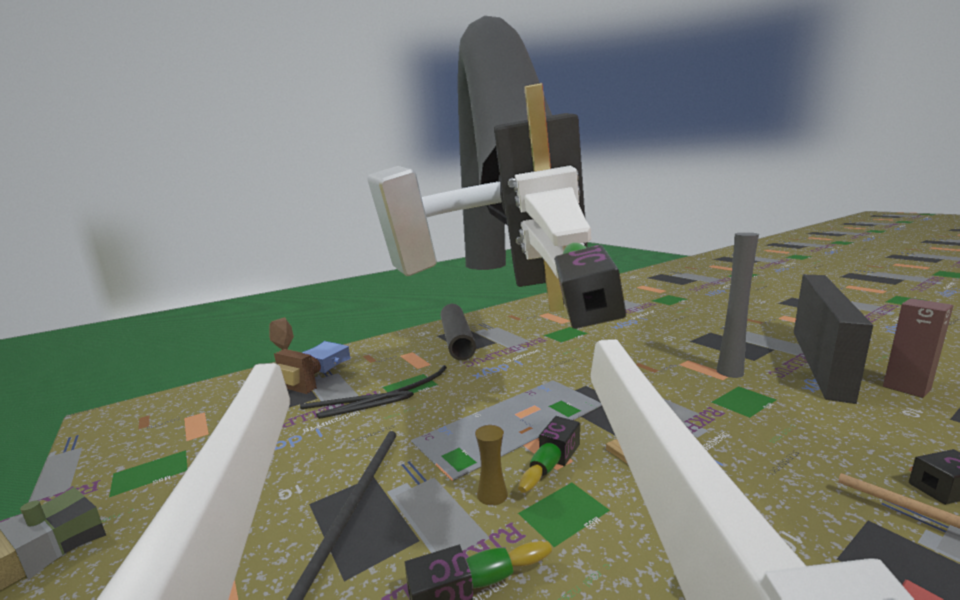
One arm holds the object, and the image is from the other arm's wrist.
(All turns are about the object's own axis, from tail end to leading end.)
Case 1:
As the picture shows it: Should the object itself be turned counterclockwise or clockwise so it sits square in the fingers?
clockwise
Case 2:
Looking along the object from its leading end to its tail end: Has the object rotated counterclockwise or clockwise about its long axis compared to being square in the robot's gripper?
counterclockwise
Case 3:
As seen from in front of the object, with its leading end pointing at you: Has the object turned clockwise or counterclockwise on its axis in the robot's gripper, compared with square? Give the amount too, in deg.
6° counterclockwise
